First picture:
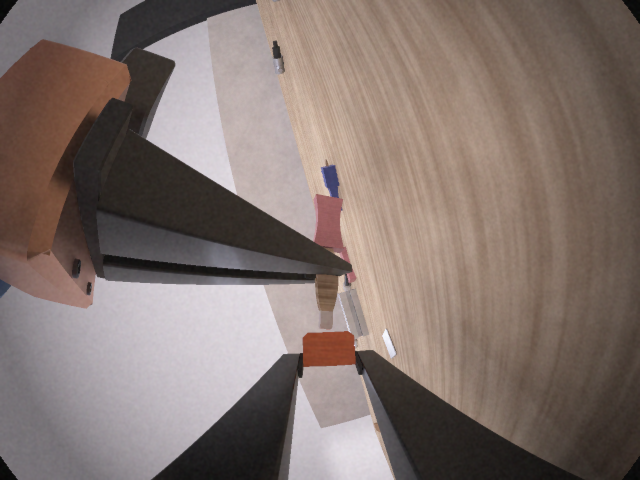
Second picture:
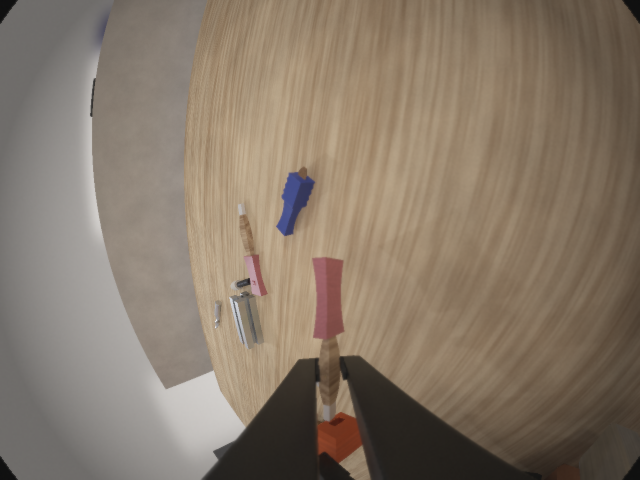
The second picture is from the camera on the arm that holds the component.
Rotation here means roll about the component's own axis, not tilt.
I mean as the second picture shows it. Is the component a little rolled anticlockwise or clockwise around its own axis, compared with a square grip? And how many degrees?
Clockwise, 31°
